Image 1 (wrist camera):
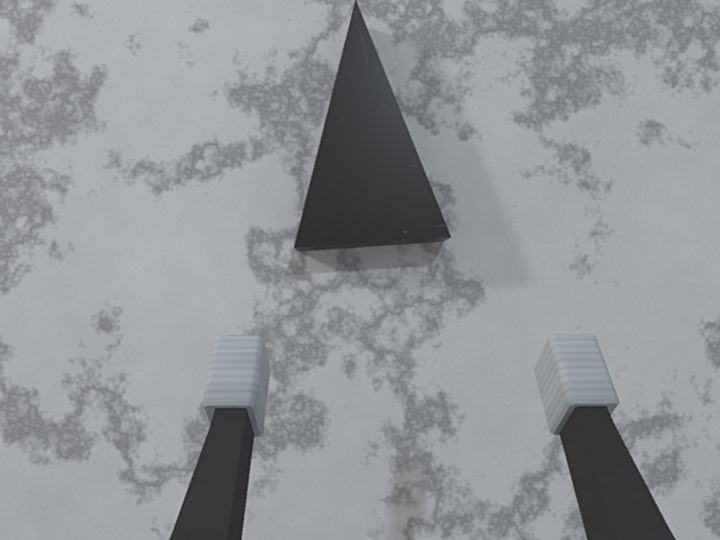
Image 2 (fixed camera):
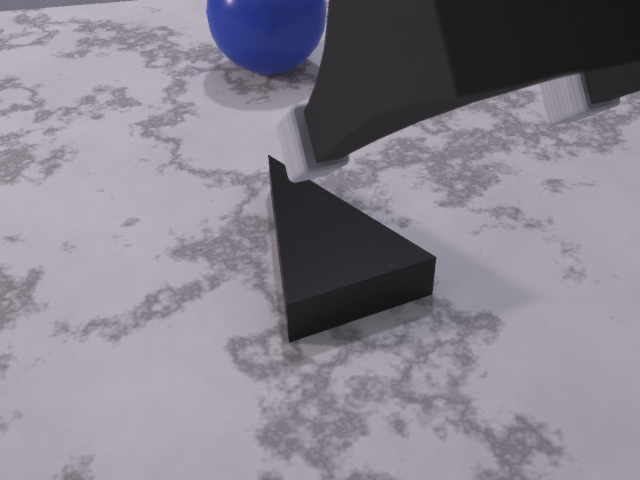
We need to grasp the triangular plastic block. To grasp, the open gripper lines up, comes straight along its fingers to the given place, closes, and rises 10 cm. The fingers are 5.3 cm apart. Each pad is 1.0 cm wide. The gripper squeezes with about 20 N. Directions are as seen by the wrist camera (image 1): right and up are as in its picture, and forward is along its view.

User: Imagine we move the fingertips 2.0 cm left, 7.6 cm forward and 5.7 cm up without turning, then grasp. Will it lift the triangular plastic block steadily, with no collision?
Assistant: No.

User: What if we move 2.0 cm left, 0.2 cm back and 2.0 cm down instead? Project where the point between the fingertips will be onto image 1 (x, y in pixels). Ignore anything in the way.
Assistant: [300, 456]

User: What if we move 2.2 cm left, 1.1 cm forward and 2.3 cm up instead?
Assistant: [296, 236]

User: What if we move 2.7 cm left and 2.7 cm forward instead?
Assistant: [284, 336]
